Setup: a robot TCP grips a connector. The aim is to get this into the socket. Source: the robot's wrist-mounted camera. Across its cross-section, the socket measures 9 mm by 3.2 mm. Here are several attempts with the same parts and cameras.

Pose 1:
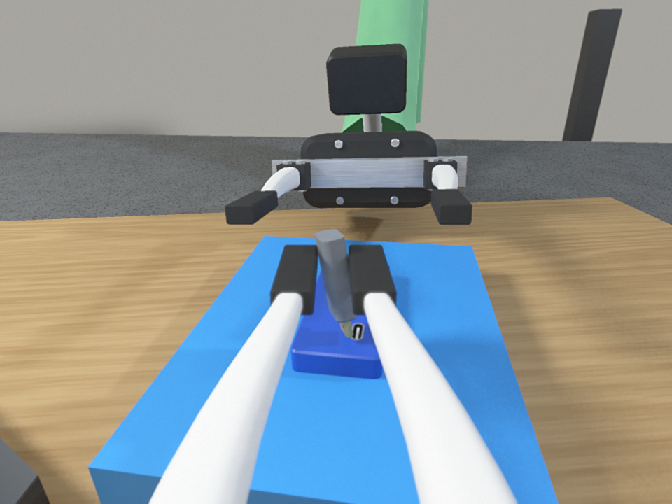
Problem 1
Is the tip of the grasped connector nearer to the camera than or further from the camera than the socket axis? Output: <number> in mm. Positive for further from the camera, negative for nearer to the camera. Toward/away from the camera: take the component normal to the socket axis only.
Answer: -3.7

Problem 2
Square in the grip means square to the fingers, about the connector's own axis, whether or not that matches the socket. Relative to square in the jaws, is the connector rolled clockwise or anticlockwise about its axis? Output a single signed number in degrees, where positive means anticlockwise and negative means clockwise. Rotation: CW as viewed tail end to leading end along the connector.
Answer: 14

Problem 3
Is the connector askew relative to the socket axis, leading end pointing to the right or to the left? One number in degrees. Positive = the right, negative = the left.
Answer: 10

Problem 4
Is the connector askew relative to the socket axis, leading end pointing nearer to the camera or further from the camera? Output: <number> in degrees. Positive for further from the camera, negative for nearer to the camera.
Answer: -6
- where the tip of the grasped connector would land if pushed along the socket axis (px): (347, 337)

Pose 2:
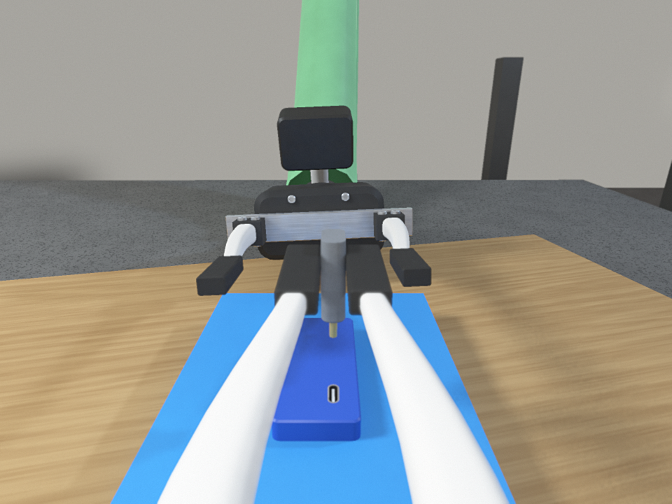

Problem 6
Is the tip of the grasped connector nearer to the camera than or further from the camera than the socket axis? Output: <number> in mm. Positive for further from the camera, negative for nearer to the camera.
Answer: 0.0

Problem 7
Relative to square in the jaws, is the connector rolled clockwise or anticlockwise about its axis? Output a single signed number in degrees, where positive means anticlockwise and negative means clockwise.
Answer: 0

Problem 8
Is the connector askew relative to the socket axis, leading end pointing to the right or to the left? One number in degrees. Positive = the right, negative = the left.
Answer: 0

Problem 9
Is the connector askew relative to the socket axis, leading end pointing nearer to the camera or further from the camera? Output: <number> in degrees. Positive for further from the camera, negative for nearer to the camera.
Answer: 0
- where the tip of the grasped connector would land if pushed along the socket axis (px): (333, 393)
